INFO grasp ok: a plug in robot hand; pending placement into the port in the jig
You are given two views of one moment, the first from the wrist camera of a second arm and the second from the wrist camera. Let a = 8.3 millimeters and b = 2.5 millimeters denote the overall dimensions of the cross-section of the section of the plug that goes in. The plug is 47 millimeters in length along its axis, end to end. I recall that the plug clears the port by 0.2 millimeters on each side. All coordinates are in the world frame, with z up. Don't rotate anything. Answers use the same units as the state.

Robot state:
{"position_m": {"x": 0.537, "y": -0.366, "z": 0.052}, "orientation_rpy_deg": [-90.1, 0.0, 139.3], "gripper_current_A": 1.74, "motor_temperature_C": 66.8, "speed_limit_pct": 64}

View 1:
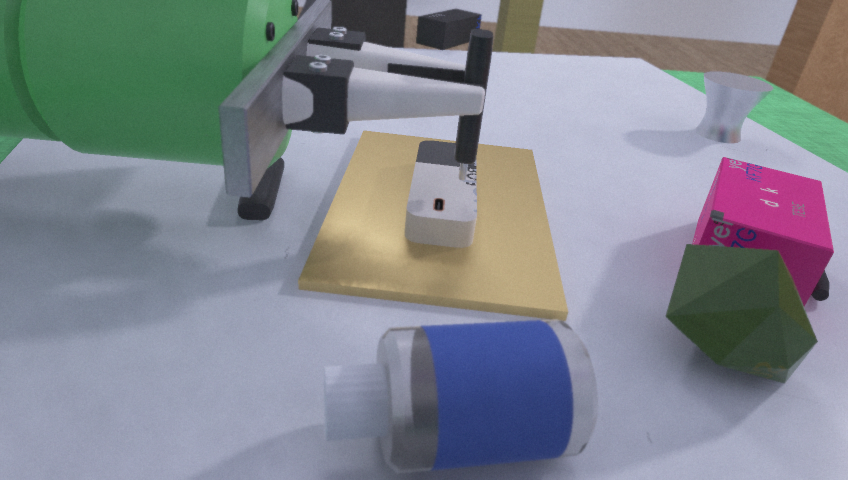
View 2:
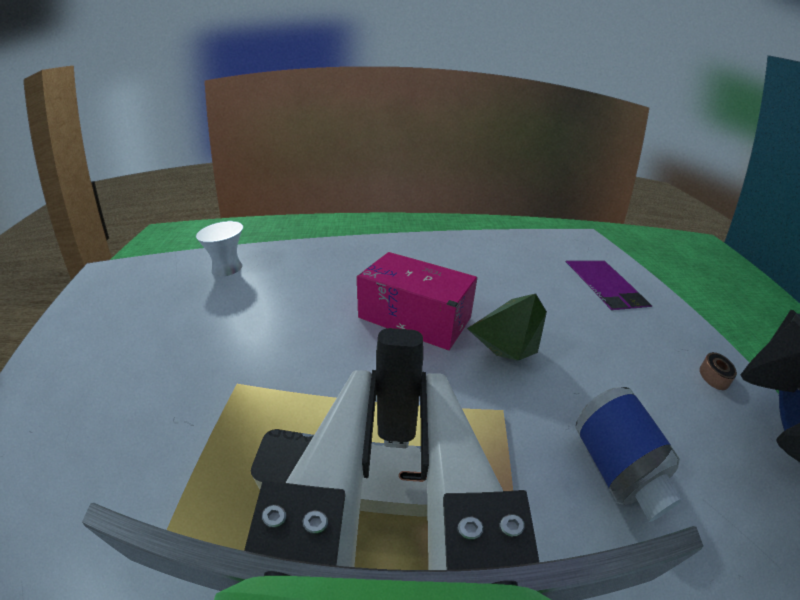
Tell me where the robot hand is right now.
{"x": 0.537, "y": -0.366, "z": 0.052}
